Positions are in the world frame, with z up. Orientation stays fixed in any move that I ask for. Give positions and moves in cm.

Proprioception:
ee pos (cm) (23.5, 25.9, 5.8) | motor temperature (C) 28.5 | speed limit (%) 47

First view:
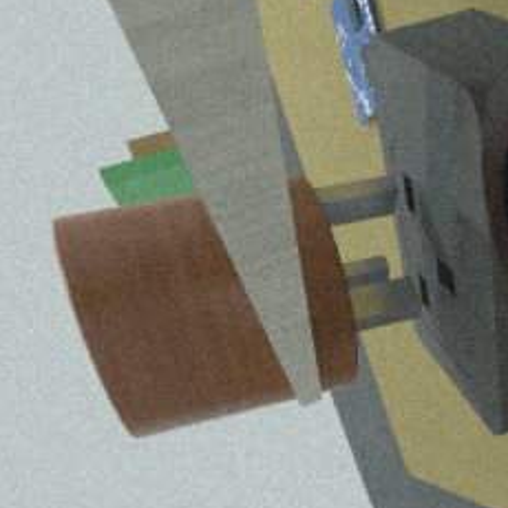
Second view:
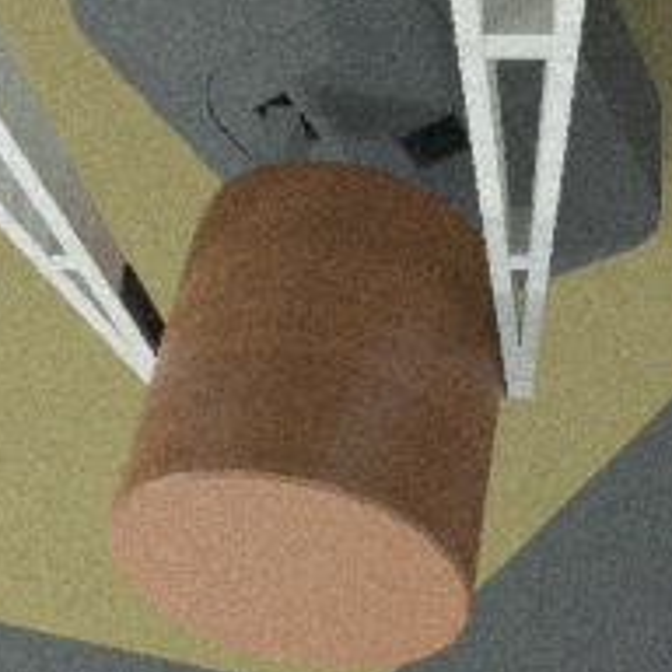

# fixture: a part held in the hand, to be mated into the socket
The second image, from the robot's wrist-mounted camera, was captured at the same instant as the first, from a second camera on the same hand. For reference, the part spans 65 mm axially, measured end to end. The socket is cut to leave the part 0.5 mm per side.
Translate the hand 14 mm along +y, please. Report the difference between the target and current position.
(0.0, 1.4, 0.0)
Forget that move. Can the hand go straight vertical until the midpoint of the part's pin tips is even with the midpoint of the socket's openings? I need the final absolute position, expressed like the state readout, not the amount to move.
(23.5, 25.9, 5.2)
